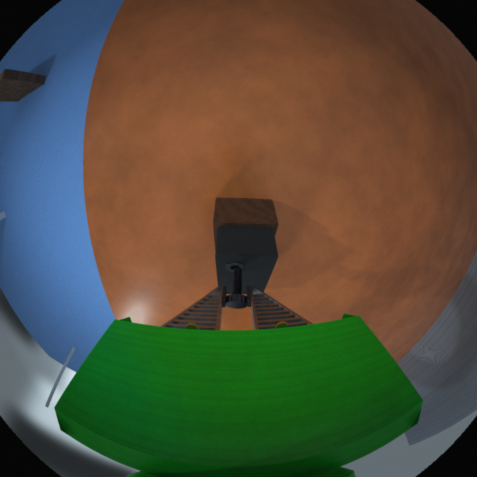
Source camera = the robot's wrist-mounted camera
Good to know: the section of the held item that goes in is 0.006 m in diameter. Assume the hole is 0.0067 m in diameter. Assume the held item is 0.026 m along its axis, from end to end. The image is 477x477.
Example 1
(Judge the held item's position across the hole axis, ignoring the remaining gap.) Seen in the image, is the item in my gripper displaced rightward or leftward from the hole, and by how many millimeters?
Rightward, 2 mm
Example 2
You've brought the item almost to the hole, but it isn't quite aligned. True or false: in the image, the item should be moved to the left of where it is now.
True
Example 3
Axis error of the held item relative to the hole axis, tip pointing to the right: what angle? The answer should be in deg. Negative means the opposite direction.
3
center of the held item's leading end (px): (238, 269)
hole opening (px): (234, 267)
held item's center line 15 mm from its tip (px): (237, 288)
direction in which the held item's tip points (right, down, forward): [0.03, -0.76, 0.65]
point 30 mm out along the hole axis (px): (235, 308)
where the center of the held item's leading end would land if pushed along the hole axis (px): (237, 265)
